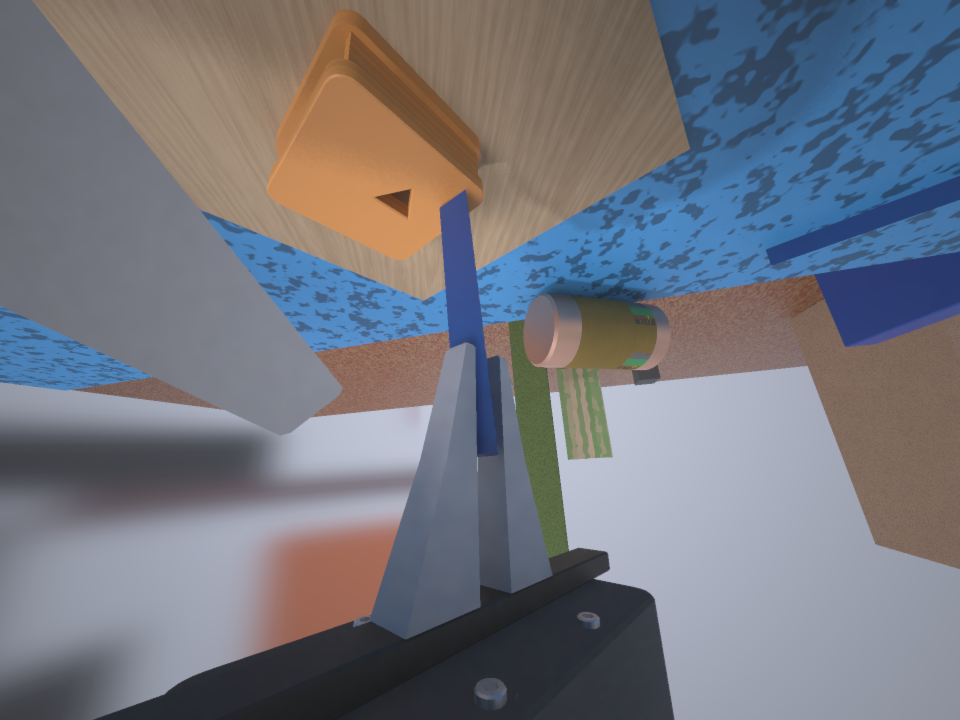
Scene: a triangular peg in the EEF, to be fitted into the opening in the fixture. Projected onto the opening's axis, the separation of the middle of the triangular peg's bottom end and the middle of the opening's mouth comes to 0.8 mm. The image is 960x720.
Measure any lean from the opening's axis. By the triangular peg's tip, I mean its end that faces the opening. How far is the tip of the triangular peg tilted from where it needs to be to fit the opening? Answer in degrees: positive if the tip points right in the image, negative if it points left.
-2.2°

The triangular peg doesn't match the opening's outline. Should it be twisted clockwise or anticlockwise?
clockwise

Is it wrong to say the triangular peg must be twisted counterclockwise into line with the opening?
Yes

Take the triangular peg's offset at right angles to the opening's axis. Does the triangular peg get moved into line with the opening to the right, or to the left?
left

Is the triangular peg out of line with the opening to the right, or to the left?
right

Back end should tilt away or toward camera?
away

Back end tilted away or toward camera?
toward

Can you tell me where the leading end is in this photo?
[458, 205]

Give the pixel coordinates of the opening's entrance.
[398, 202]

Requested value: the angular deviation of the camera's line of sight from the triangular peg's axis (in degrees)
41.1°

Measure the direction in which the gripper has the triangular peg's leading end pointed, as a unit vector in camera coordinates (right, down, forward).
[-0.11, -0.92, 0.38]

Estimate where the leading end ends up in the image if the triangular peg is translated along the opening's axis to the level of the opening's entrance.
[458, 203]

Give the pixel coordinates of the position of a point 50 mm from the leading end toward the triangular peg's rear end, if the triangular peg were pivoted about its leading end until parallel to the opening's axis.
[463, 330]
